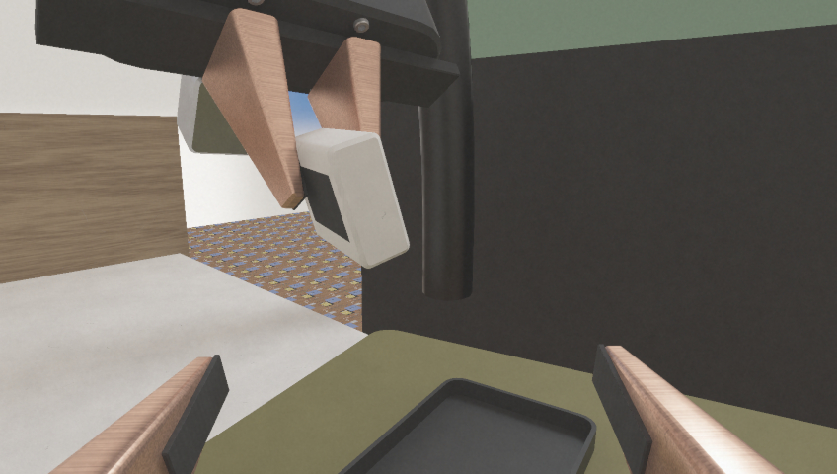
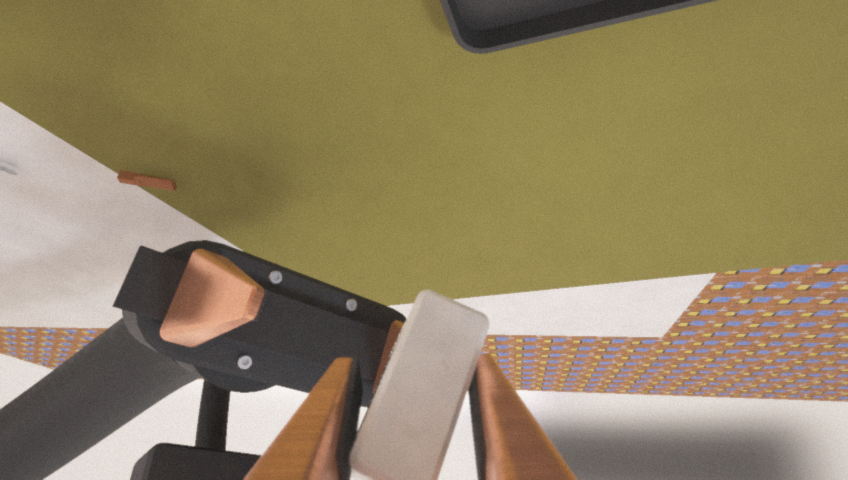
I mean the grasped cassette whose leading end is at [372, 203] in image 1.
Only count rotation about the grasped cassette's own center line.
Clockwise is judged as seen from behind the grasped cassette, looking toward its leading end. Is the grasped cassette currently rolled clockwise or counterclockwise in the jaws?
clockwise
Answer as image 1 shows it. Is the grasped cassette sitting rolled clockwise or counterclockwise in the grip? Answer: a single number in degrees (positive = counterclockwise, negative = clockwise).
+22.6
